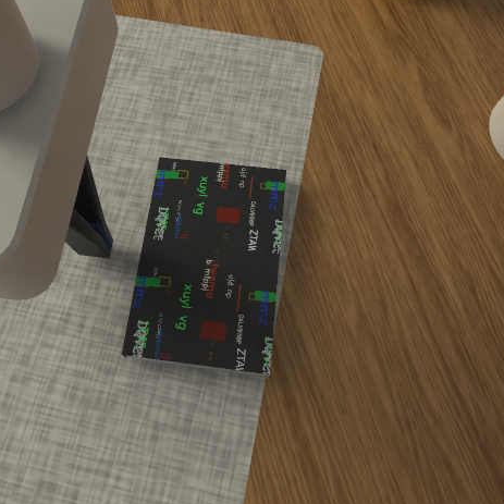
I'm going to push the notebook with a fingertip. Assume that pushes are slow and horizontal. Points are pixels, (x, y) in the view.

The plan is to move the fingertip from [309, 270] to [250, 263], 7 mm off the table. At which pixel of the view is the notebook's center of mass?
[209, 259]

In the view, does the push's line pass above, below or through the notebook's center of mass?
Through it

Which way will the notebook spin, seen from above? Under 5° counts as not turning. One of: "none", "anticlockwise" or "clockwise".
none
